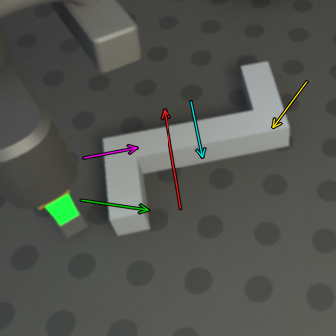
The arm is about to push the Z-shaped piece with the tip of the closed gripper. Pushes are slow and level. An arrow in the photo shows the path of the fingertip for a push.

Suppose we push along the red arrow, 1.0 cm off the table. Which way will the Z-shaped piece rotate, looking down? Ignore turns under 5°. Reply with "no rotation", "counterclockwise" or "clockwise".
clockwise
